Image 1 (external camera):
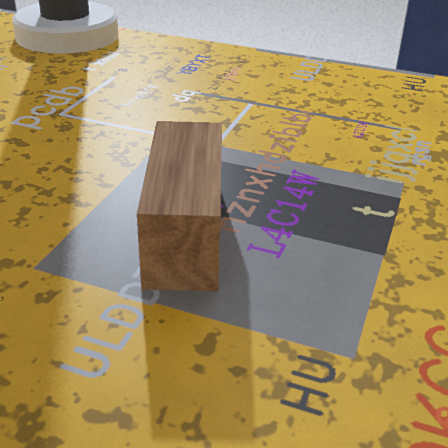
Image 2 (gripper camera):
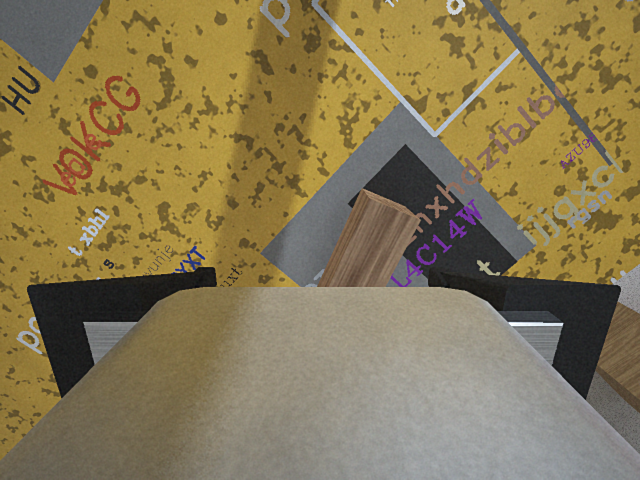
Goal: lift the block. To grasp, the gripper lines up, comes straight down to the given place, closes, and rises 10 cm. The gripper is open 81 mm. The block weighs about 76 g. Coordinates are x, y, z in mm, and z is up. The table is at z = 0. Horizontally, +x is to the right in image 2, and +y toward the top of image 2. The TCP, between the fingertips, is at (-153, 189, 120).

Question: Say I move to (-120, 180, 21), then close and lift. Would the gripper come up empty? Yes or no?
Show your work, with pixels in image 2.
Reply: Open fingertips: (311, 227) and (429, 227)
Their height above the table: 21 mm
Way in: clear.
The fingers overlap it by 20 mm from their tips.
Width at the pads: 38 mm
Once gripped, the pads press on it about 20° from head-on.
Weight: about 76 g
Center of mass: (361, 259), 26 mm horizontally from the middle of where it's gripped
The pads can hold that.
Answer: No

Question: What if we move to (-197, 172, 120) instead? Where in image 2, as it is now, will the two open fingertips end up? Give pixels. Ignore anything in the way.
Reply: (110, 315) and (312, 315)

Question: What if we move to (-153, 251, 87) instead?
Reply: (226, 107) and (418, 107)
